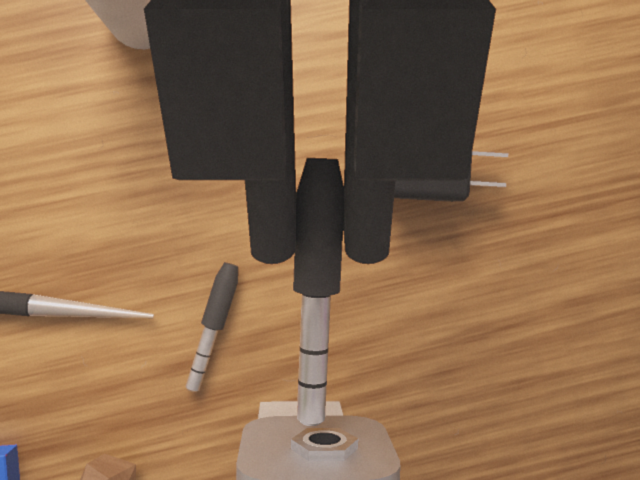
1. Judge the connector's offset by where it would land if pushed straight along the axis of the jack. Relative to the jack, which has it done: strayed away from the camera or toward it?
away

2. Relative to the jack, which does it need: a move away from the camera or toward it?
toward

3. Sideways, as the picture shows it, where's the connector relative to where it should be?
Too far left

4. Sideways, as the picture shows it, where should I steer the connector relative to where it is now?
Further right

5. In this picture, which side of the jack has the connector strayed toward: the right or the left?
It has strayed toward the left.

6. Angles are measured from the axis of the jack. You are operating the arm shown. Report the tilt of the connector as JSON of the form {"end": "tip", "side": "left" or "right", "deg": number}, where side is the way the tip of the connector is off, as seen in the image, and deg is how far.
{"end": "tip", "side": "left", "deg": 2}

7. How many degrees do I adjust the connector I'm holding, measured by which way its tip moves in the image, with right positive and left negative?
2°

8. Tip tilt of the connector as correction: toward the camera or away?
As correction, the tip should be tilted 5° toward the camera.

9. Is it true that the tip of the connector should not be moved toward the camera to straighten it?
No

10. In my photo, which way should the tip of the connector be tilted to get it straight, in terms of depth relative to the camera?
Toward the camera
